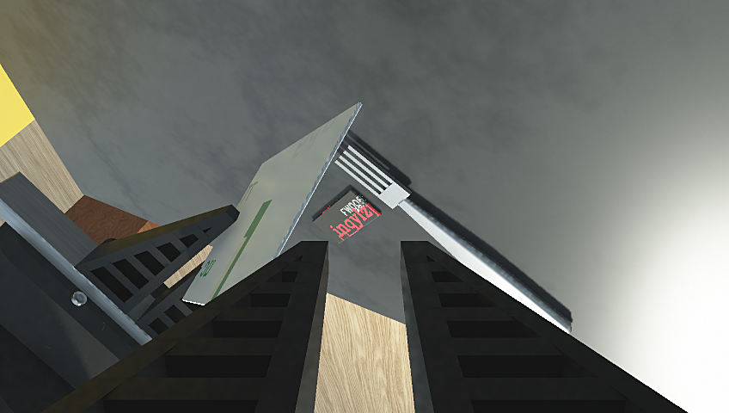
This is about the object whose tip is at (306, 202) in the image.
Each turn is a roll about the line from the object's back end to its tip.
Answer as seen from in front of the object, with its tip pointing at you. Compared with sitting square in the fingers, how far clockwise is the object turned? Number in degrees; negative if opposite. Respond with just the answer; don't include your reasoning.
-15
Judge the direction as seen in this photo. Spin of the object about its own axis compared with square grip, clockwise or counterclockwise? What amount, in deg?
counterclockwise, 15°
